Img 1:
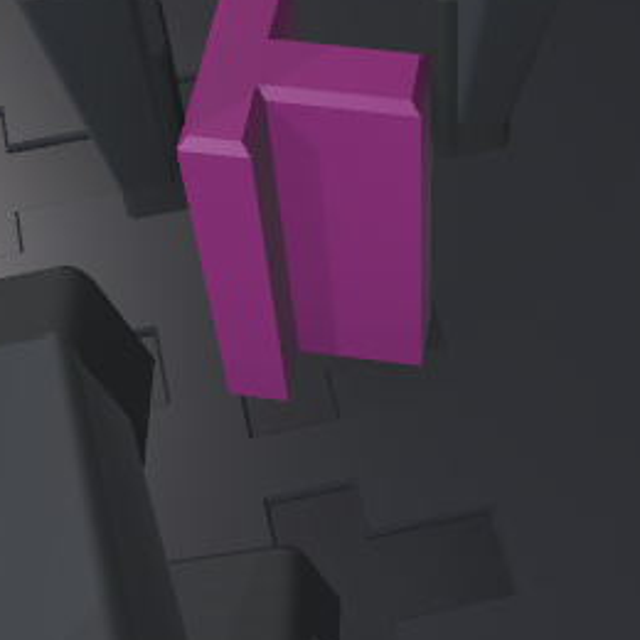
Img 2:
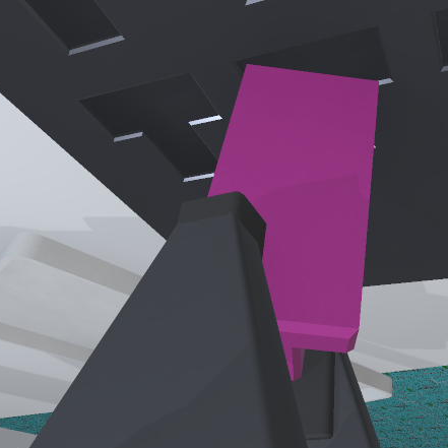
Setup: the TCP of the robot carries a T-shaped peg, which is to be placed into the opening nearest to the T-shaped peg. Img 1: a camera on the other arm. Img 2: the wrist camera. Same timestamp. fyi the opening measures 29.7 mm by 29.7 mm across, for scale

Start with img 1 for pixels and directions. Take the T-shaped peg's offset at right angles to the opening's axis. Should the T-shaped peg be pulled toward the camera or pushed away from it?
pushed

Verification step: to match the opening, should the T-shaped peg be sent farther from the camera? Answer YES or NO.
YES

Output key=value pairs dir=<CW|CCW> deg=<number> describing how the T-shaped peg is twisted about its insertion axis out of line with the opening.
dir=CW deg=22

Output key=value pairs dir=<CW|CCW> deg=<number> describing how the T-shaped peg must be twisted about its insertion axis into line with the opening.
dir=CCW deg=22

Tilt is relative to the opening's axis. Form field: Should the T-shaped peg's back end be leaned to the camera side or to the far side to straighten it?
The back end should be leaned 2° to the far side.

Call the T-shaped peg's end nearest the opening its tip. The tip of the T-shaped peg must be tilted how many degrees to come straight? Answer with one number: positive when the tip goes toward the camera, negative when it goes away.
+2°
